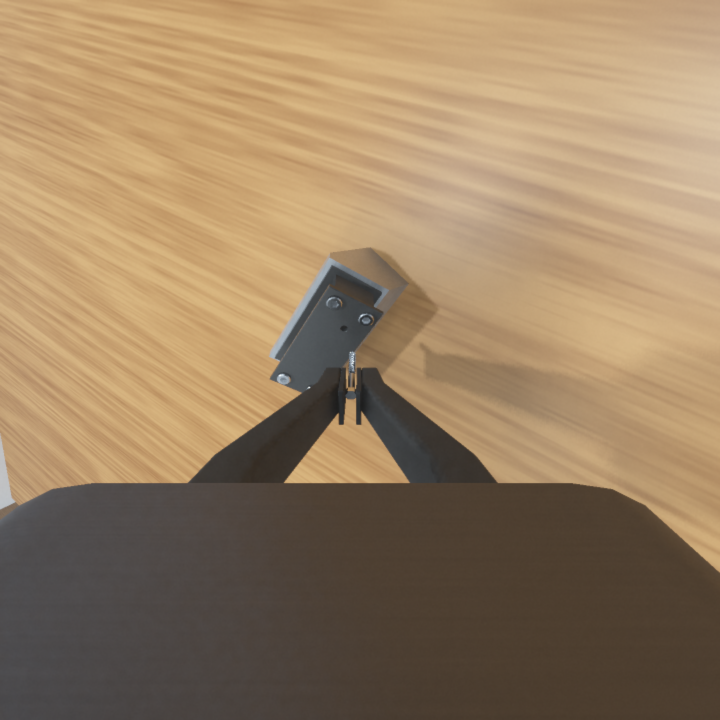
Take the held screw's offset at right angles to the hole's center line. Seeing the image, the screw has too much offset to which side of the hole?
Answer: The right
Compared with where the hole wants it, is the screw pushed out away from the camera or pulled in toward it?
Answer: Pushed out
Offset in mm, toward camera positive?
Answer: -8.2 mm
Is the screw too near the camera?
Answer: No
